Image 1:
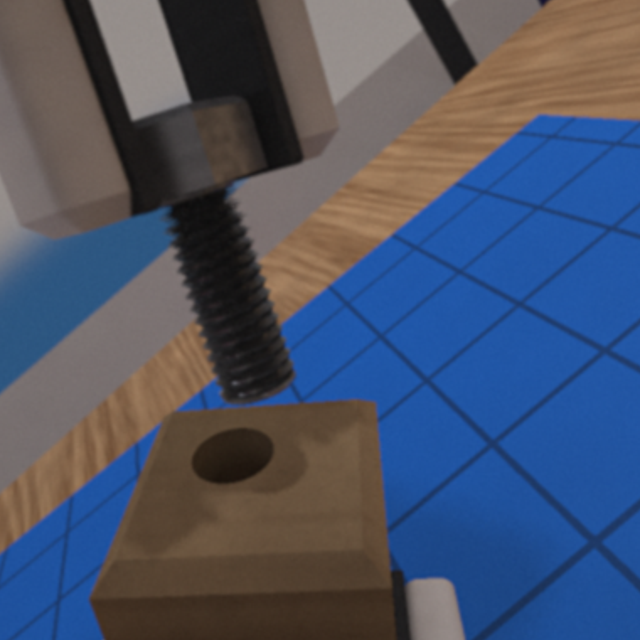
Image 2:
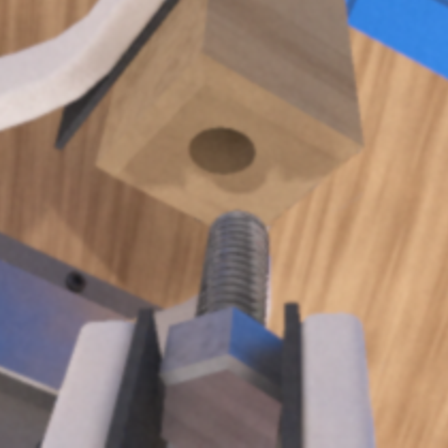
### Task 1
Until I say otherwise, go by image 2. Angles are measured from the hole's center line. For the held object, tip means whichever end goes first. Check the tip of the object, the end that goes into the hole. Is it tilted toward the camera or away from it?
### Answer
Away from it
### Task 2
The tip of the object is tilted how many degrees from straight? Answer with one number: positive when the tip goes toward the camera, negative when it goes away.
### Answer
-15°
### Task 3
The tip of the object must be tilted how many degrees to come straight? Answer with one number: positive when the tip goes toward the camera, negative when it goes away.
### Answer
+15°
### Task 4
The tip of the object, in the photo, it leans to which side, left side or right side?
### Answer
right
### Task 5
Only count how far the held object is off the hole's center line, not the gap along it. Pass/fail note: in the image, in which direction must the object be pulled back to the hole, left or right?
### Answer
Left
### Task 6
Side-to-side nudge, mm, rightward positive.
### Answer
-2.8 mm
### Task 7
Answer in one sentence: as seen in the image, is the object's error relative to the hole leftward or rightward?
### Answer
Its error is rightward.
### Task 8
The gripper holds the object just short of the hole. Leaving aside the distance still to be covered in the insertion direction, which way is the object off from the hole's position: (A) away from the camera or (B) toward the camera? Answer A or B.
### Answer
A
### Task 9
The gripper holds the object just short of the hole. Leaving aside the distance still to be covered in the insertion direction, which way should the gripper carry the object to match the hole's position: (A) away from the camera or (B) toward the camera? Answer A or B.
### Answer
B
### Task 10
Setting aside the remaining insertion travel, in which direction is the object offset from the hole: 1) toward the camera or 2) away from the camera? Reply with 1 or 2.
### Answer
2
